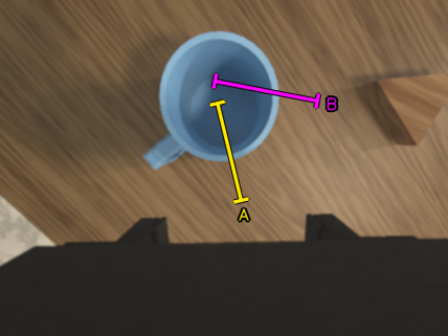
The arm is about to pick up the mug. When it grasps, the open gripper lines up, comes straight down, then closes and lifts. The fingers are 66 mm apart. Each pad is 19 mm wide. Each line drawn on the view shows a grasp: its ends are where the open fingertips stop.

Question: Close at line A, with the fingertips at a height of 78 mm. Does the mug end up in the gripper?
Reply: Yes.
